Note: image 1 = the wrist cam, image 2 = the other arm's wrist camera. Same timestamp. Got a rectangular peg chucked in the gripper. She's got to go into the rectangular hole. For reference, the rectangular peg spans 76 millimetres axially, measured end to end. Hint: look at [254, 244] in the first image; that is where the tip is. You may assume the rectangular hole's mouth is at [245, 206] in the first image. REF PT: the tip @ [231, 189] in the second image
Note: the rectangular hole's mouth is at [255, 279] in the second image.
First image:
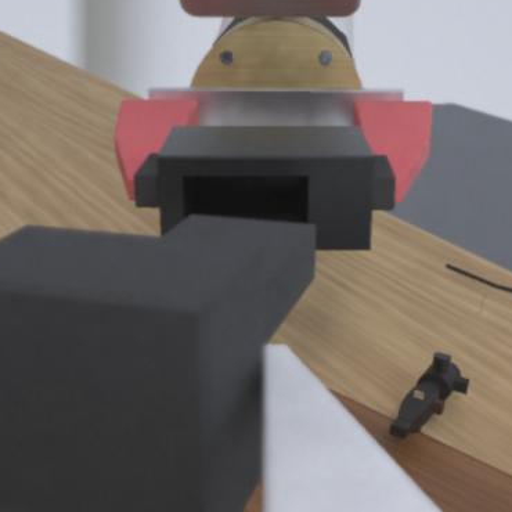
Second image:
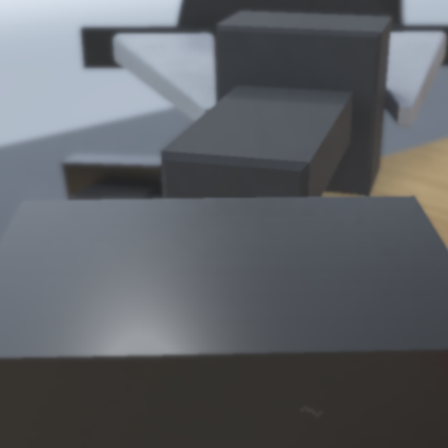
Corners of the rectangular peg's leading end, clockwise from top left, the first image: [199, 219], [311, 228], [310, 269], [200, 258]
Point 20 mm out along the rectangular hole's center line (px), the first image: [243, 231]
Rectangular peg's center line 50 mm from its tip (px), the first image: [156, 342]
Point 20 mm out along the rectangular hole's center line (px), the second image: [249, 223]
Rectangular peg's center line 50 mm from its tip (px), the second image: [291, 116]
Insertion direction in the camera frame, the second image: [0.04, 0.47, -0.88]
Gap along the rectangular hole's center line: 32 mm
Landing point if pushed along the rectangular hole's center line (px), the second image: [238, 272]
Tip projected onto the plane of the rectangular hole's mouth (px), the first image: [256, 202]
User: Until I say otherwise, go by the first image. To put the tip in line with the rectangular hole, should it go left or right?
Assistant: Left
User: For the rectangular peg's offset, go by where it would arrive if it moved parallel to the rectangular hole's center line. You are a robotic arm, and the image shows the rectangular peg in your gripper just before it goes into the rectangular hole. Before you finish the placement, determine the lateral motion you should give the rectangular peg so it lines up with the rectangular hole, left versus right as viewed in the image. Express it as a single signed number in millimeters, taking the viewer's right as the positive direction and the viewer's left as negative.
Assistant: -2 mm
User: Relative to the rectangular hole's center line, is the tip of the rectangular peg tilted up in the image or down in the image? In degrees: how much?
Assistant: Up, 1 degree
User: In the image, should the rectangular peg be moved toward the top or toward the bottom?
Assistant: Bottom
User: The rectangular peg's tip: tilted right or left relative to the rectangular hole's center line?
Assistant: Right
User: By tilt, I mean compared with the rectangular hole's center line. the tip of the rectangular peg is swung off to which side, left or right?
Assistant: right
